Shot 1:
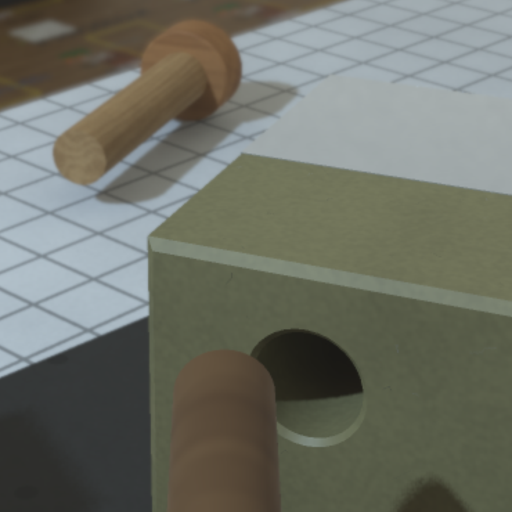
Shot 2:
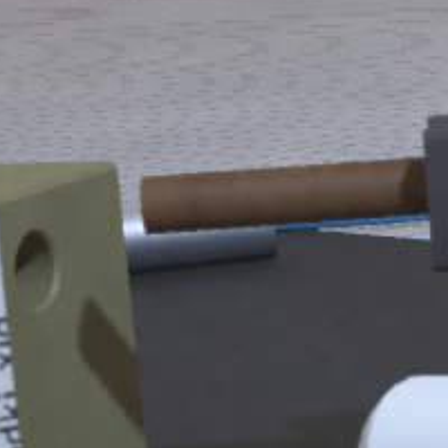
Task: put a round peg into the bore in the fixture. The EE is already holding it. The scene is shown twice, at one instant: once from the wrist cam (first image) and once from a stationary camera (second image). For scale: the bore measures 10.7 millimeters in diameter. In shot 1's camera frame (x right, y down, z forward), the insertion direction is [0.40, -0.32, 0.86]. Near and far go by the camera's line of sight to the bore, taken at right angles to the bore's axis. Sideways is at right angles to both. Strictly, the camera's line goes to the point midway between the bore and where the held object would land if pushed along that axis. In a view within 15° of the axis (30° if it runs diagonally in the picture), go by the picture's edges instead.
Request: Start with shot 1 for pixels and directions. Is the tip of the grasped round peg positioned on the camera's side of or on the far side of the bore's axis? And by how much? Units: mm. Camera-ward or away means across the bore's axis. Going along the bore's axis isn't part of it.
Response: Camera's side, 7.6 mm
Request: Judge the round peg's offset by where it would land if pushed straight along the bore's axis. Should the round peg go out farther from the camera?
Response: Yes
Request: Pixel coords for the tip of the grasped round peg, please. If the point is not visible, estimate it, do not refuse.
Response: [224, 394]
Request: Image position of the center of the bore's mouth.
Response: [305, 388]
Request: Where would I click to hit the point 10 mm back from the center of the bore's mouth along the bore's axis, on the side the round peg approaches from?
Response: [264, 440]
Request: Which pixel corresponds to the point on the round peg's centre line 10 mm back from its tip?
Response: [224, 461]
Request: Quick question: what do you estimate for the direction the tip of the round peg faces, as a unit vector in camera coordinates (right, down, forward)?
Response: [0.00, -0.36, 0.93]
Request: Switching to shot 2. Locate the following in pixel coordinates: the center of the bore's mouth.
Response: [37, 270]
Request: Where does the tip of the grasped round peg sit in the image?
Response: [144, 205]
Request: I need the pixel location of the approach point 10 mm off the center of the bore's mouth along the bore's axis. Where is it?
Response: [97, 270]
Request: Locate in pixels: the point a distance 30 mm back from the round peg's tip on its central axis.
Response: [357, 190]
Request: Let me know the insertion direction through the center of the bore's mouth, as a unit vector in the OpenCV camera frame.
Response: [-0.92, 0.02, 0.40]
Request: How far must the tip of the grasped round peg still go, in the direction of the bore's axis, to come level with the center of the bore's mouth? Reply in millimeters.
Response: 18.9 mm
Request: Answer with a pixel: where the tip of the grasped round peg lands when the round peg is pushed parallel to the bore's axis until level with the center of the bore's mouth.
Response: [30, 207]
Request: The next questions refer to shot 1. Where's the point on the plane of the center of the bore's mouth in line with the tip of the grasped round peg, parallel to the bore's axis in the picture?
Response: [307, 298]
